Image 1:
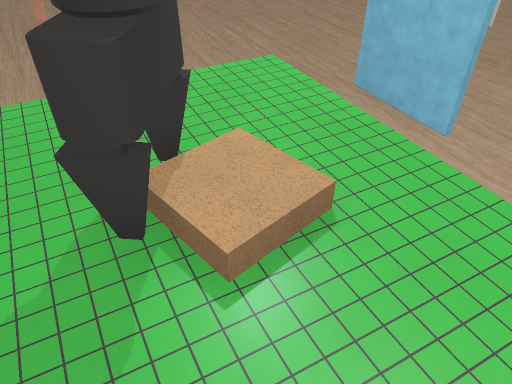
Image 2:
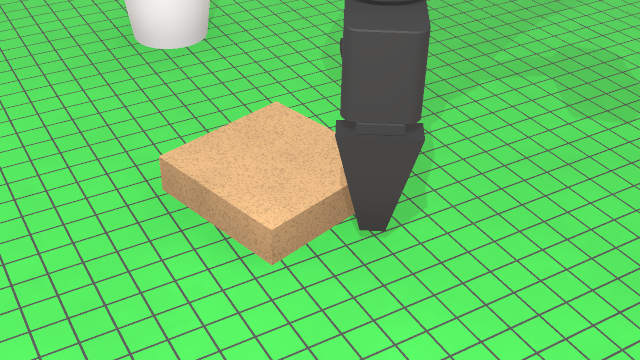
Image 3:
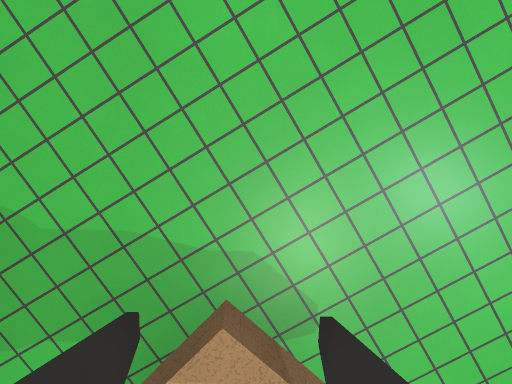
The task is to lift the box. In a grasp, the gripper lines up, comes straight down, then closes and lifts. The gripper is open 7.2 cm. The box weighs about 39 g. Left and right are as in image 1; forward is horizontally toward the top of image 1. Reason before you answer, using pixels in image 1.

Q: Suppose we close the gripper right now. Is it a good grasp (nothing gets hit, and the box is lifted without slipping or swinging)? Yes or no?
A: Open fingertips: (134, 234) and (167, 161)
Their height above the table: 0.7 cm
Way in: clear.
The fingers overlap it by 1.5 cm from their tips.
They meet a corner or a slope.
That's too steep for friction to hold.
Answer: No
